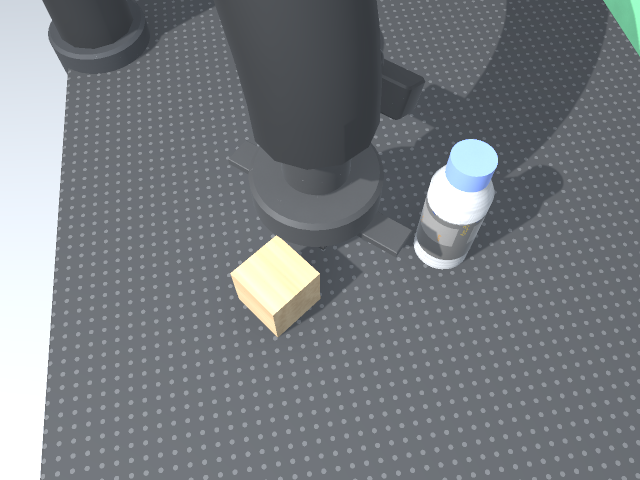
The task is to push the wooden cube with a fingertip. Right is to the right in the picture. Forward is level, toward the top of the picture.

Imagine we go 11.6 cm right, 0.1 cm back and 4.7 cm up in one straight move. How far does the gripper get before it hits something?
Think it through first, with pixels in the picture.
Path of the gripper's tip: [317, 240] to [489, 207]
Height above the table: 1.0 cm to 5.7 cm
After 4.2 cm, the body of the gripper hits the bottle at [448, 161].
Answer: About 4.2 cm
